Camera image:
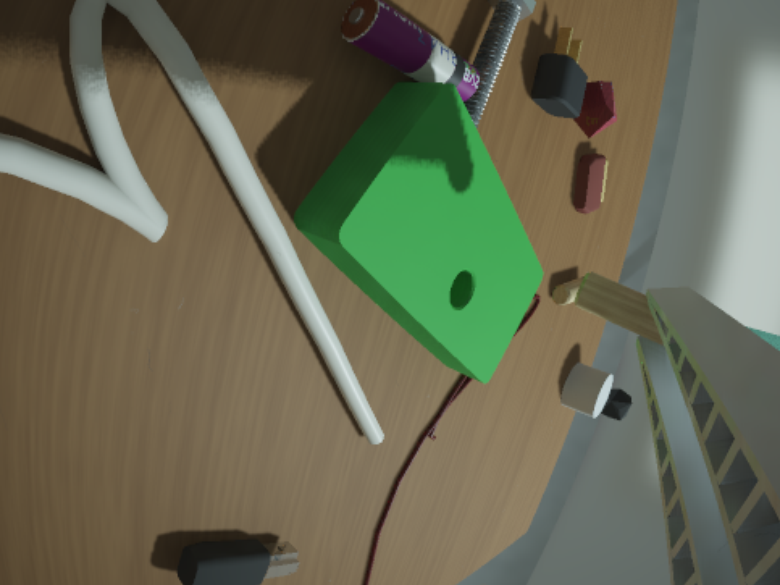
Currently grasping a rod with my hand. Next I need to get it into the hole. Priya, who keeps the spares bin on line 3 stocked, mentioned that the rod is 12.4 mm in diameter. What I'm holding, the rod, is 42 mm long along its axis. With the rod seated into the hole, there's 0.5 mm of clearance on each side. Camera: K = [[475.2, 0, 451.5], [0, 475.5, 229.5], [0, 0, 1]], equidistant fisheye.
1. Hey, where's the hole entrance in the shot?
[463, 289]

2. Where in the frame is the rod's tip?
[580, 287]

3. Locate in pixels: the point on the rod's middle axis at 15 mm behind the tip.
[622, 306]

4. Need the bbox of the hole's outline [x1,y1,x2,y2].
[450, 270, 474, 308]

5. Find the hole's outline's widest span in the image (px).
39

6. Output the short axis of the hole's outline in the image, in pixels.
21

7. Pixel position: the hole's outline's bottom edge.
[456, 308]

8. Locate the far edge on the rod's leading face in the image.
[581, 288]

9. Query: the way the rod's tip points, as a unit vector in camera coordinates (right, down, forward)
[-0.85, -0.38, 0.37]

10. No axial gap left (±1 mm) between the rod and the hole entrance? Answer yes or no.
no

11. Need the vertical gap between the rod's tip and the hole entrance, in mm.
36

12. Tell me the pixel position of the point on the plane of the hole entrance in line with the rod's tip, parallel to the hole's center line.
[488, 260]

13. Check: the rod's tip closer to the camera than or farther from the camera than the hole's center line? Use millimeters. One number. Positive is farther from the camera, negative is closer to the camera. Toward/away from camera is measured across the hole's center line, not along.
10

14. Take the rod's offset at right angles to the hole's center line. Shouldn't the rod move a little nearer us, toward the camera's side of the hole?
Yes

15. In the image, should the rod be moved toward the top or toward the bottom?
Bottom

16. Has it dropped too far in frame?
No

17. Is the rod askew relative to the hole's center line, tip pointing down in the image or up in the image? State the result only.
up

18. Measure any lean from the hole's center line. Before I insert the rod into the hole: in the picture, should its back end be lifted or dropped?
Lifted

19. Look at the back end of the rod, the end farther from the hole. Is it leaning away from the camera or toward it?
Away
